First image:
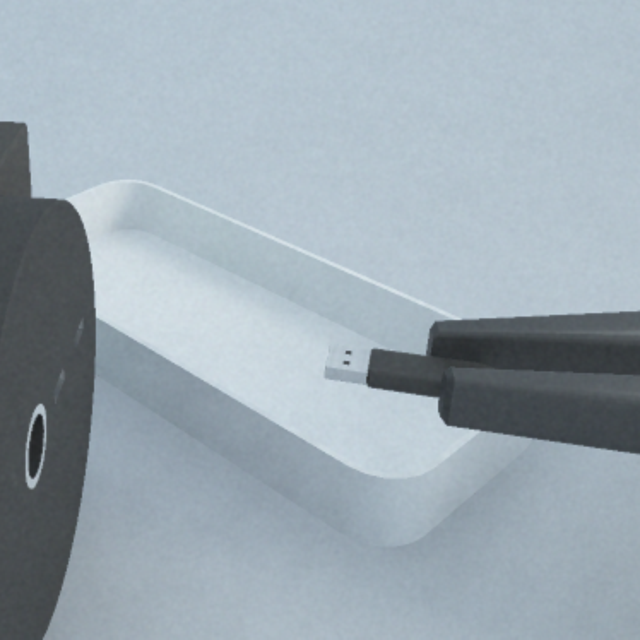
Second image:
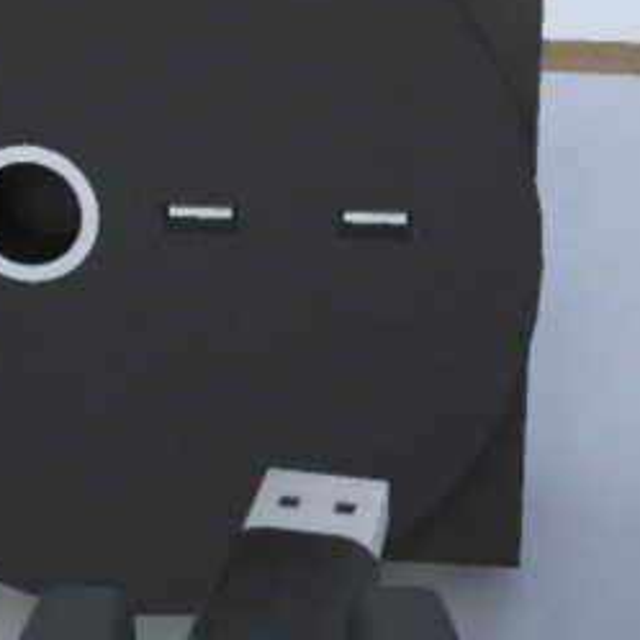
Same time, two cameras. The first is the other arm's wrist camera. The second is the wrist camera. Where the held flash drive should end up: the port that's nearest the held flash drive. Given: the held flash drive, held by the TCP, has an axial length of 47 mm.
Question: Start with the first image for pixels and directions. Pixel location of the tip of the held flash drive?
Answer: [327, 361]
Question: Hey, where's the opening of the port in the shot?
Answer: [78, 333]
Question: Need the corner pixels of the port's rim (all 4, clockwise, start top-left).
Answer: [82, 316], [83, 329], [75, 351], [74, 338]
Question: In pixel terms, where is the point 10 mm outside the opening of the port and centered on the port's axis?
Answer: [110, 336]
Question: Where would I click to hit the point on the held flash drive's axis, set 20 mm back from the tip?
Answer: [397, 371]
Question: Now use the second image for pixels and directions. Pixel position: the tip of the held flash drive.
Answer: [327, 494]
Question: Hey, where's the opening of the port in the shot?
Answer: [374, 225]
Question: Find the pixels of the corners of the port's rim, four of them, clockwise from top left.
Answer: [335, 209], [415, 212], [414, 241], [334, 238]
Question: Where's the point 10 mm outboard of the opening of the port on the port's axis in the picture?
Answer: [373, 249]
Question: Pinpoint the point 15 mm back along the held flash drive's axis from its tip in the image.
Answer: [297, 586]
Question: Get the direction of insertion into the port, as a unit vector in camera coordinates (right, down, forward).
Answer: [0.09, -0.20, 0.98]
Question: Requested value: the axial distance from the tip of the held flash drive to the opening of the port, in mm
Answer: 75.2
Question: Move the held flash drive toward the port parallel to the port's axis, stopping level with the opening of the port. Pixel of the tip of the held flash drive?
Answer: [358, 224]
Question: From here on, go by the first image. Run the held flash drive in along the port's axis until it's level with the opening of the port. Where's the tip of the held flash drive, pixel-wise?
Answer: [77, 338]
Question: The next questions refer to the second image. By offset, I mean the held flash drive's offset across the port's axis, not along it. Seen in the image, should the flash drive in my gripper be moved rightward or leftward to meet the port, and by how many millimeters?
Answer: Rightward, 2.6 mm
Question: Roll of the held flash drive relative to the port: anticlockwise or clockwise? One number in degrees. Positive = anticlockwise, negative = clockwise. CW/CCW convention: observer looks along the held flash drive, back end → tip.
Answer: 0
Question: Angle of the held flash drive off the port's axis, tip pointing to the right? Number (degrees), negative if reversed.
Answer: +7
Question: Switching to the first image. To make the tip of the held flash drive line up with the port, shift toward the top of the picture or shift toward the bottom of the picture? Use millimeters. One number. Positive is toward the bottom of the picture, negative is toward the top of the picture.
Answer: -1.4
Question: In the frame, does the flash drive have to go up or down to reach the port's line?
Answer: It has to go up in the frame.
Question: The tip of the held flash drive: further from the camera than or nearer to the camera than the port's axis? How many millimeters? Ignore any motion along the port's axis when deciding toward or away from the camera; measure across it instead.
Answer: 2.2 mm nearer
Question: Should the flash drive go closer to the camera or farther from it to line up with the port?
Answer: Farther
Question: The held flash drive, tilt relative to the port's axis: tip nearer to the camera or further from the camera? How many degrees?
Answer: 6 degrees further
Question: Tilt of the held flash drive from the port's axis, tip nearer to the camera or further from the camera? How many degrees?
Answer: 6 degrees further
